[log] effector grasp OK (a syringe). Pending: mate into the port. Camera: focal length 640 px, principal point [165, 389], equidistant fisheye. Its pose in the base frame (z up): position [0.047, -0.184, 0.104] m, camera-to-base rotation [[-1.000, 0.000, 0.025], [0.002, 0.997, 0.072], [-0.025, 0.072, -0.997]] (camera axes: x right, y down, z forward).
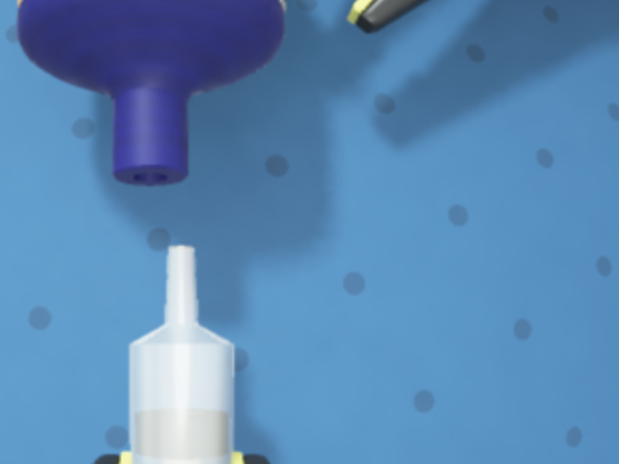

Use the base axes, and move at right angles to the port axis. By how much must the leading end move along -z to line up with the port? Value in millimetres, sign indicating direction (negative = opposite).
-0.9
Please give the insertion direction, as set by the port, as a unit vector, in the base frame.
[0.00, -1.00, 0.00]
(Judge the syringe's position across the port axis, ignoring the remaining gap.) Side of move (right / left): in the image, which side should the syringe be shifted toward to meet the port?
Left
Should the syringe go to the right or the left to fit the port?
It should go to the left.
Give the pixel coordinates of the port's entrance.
[150, 177]
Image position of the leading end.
[181, 248]
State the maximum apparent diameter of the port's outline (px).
36 px
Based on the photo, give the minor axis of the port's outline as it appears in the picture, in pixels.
9 px
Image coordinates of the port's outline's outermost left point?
[132, 177]
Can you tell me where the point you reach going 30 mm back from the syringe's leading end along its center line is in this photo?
[181, 442]
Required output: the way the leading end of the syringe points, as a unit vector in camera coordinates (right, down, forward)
[0.00, -1.00, -0.07]
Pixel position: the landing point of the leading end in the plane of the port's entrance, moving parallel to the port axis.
[181, 178]
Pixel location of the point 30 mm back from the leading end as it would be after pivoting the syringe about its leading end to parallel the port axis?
[181, 442]
